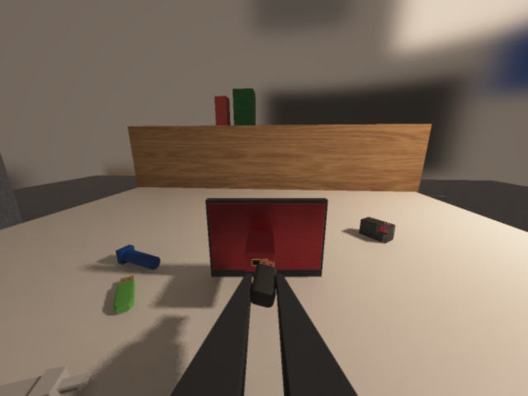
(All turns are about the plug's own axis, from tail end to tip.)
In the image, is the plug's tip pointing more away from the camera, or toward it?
away
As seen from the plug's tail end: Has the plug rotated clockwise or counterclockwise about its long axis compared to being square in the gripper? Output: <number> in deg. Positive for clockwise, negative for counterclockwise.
13
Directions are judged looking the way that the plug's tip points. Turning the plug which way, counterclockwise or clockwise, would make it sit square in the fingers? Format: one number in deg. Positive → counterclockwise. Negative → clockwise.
13
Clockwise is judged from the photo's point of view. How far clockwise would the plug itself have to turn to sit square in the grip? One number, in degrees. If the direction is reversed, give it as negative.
-13
